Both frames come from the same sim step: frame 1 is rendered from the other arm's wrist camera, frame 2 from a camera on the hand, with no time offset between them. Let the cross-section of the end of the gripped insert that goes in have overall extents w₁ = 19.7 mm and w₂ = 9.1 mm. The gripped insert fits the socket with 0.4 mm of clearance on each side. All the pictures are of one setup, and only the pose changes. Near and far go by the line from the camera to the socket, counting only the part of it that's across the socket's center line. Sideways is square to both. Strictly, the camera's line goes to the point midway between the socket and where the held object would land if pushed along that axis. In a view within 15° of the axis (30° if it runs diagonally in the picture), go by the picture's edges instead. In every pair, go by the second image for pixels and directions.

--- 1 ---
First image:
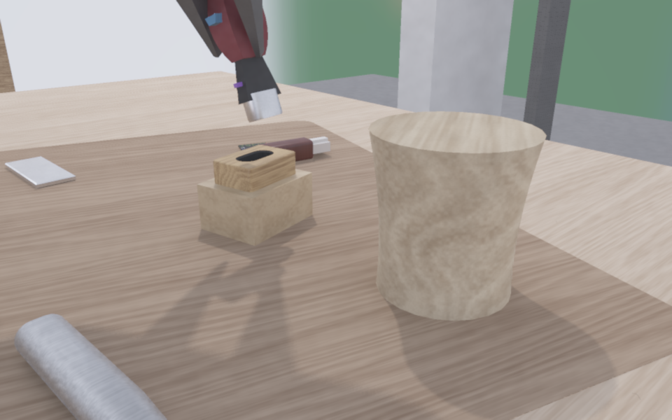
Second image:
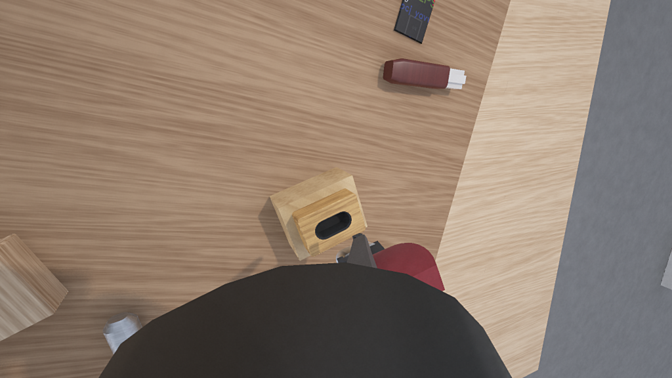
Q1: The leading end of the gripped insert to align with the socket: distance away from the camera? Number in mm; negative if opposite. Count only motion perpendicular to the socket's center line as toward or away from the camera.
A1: -7.6
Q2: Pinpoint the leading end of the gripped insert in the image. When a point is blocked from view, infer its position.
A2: [353, 253]
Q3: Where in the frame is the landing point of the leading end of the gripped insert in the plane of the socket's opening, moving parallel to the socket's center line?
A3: [338, 237]

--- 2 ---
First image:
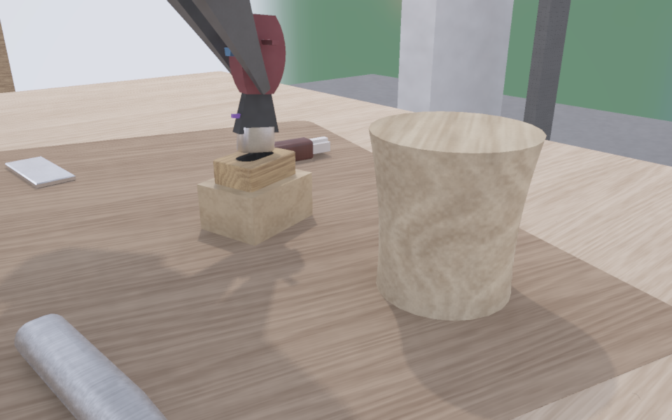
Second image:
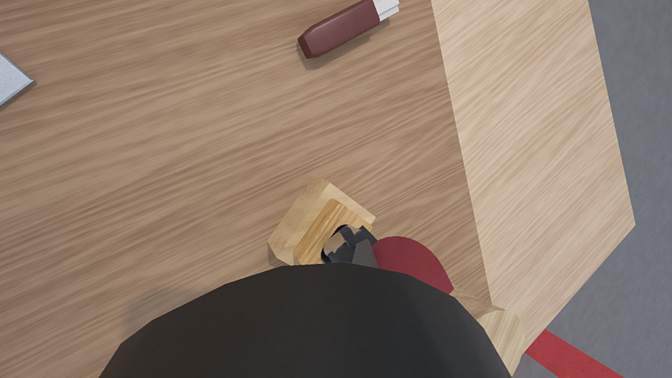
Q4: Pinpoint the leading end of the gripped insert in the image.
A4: [339, 240]
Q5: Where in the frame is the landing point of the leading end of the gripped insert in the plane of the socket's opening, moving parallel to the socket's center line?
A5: [338, 239]

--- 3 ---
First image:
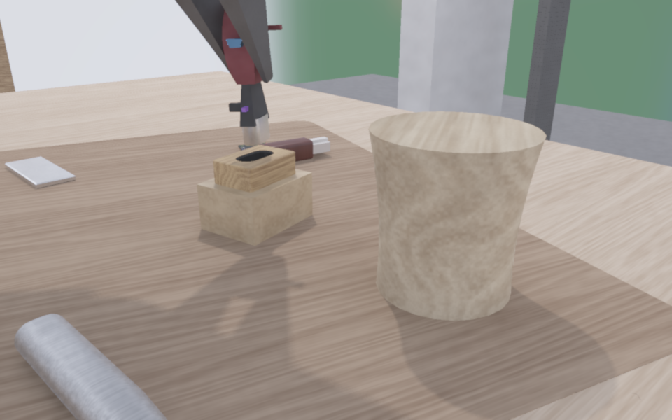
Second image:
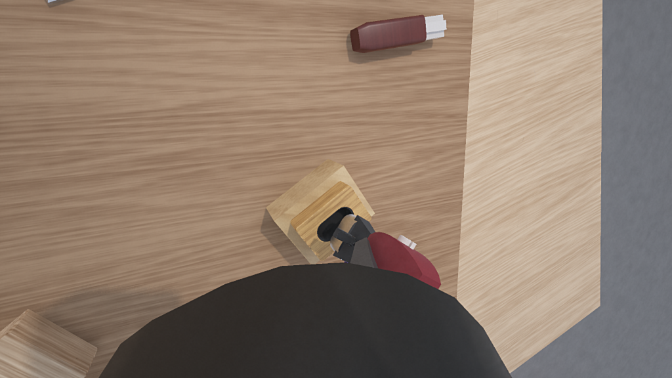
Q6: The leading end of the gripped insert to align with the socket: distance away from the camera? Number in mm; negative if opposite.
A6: -1.8
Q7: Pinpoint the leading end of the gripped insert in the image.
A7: [343, 232]
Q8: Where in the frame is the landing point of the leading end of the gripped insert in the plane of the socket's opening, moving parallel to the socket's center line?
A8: [337, 226]
